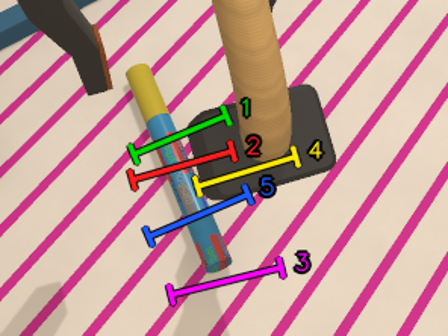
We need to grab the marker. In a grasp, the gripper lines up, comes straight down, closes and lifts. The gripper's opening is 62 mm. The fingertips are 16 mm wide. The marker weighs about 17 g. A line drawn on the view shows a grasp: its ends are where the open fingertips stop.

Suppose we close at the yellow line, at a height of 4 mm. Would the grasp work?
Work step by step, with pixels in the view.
Open fingertips: (197, 186) and (295, 156)
Way in: a finger hits the marker at (189, 192).
Answer: No.
